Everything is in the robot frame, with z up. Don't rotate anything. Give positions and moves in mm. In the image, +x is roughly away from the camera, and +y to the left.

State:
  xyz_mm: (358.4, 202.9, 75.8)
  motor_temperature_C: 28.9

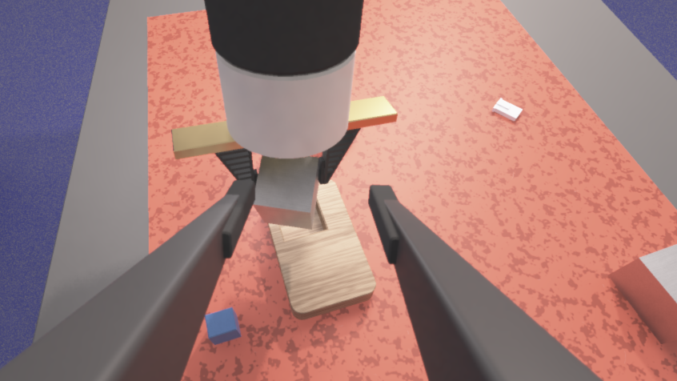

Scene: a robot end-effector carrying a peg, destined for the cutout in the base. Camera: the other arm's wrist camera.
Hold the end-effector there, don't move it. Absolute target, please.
(358.4, 202.9, 75.8)
